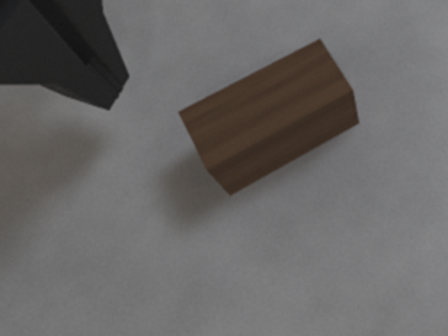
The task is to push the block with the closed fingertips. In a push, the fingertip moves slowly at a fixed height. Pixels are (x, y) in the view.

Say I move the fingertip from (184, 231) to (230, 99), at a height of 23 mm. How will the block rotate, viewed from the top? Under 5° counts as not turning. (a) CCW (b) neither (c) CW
c
